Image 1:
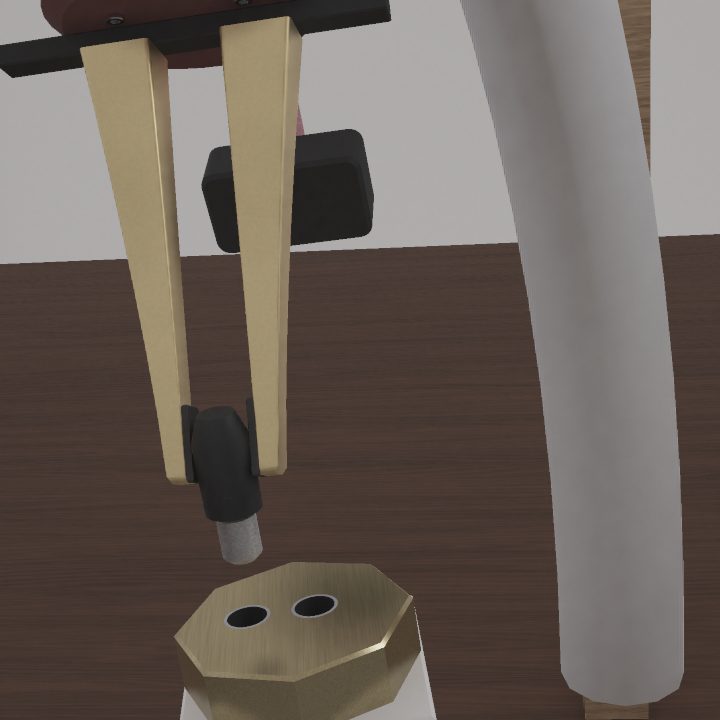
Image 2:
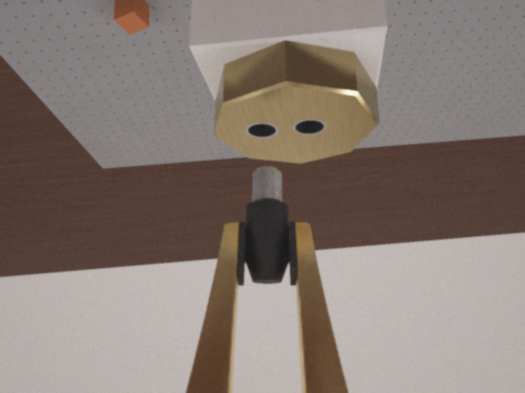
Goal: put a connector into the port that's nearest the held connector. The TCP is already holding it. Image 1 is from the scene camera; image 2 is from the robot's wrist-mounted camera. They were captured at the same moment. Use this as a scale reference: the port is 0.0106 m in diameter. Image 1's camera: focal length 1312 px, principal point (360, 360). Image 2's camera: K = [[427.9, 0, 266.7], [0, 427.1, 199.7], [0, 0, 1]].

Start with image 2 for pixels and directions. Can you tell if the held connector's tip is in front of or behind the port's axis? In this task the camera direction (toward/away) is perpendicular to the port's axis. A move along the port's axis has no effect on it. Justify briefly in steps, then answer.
Image 2: tip at (267, 170), port at (261, 130)
Image 1: tip at (243, 558), port at (247, 617)
Let g be the gap along the axis, d the offset away from image 2's camera, and s the offset to the right in image 2
s ≈ 1.9 mm
In image 2 it looks 14.1 mm out along the axis: 0.88 g + 0.47 d = 14.1
In image 1 it looks 14.8 mm out along the axis: 0.89 g - 0.45 d - 0.13 s = 14.8
Solving: g = 16.5 mm, d = -0.9 mm
Answer: In front
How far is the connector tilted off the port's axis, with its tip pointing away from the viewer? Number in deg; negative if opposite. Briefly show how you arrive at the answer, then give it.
If it were straight, the connector would be seen about 67° from end-on
It's seen about 67° from end-on
Its back end leans 67 - 67 = 0°
Answer: 0
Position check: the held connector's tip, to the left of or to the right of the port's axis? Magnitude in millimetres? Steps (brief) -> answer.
Tip at (267, 170), port at (261, 130)
Gap along the axis ≈ 16.5 mm
Pushed straight in, it lands at (267, 129)
Its miss has a component of 5.2 px to the right
Scale that way ≈ 2.66 px/mm
Offset = 5.2 / 2.66 = 2.0 mm
Answer: Right, 2.0 mm
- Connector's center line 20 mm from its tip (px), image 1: (229, 487)
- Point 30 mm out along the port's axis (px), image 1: (226, 513)
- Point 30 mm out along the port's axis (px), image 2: (261, 206)
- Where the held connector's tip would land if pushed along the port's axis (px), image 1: (255, 614)
